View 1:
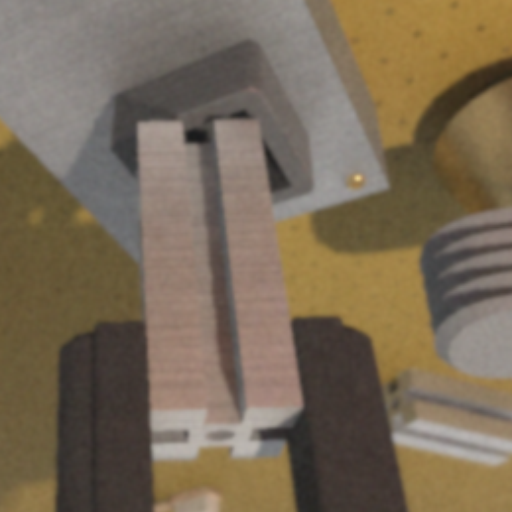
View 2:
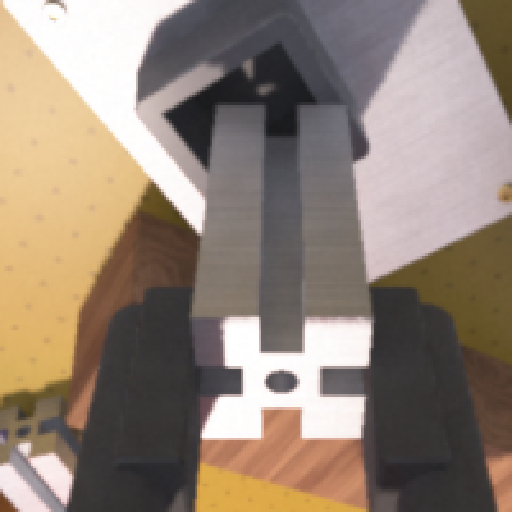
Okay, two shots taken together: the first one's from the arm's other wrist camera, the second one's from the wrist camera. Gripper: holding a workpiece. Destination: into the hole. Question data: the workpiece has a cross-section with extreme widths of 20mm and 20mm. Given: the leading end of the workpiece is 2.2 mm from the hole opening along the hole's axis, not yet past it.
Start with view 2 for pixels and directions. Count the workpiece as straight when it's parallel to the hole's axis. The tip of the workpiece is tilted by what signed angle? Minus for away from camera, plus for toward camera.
-3°
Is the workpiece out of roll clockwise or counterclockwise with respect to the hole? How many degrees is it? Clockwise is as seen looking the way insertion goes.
Clockwise, 30 degrees
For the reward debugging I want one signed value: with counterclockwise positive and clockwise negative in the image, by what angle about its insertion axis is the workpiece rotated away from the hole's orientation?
-30°
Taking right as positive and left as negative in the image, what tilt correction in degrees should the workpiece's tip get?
-5°
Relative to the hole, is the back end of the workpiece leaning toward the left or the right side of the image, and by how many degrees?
Toward the left side, 5 degrees
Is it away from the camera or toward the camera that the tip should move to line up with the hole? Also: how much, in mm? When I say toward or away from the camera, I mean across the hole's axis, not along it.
Toward, 4.8 mm
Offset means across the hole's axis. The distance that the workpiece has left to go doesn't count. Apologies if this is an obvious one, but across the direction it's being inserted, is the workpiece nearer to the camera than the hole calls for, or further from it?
further
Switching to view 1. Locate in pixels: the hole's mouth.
[214, 169]
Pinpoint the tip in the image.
[194, 160]
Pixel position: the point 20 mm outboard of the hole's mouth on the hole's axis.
[214, 257]
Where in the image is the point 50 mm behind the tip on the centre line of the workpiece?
[219, 430]
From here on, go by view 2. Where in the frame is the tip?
[281, 161]
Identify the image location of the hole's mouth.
[256, 131]
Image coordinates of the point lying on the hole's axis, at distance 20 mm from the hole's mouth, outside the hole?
[264, 204]
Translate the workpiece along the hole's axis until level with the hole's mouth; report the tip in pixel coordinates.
[280, 154]
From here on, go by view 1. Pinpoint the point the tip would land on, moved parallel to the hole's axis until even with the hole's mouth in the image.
[194, 151]
